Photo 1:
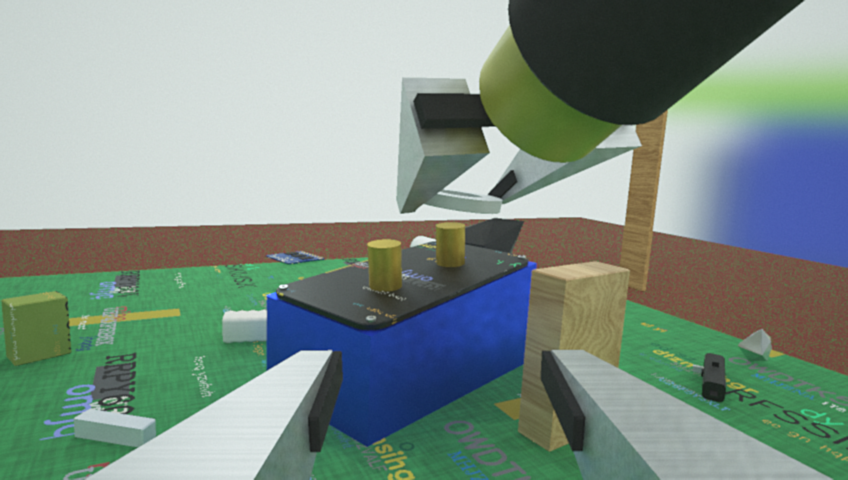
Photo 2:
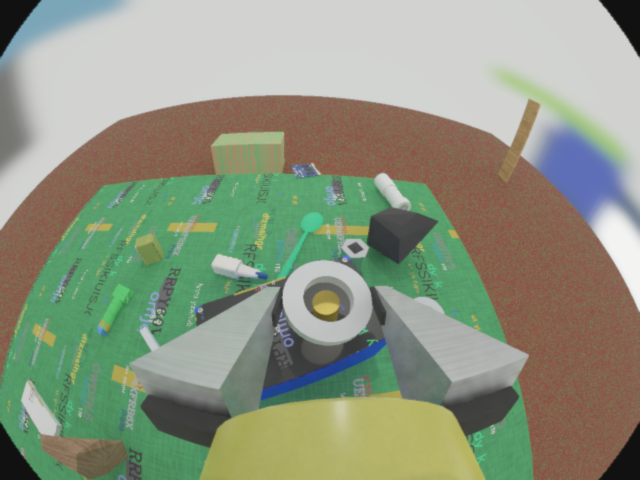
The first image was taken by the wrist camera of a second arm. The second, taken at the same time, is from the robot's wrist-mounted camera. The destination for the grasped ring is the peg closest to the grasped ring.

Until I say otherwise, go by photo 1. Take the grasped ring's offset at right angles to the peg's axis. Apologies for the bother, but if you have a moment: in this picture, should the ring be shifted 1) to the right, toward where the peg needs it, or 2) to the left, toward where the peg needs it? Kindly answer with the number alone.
2
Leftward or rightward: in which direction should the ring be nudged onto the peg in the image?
Leftward
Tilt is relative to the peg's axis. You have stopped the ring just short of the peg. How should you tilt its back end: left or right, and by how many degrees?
Left, 9°
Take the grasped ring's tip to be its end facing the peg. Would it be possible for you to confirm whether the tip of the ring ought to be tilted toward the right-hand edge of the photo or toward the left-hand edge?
It ought to be tilted toward the right-hand edge.
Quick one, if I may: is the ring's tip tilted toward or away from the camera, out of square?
Toward
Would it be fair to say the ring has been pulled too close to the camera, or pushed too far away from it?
pulled
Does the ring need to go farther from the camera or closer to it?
Farther from the camera, by 5.9 mm.
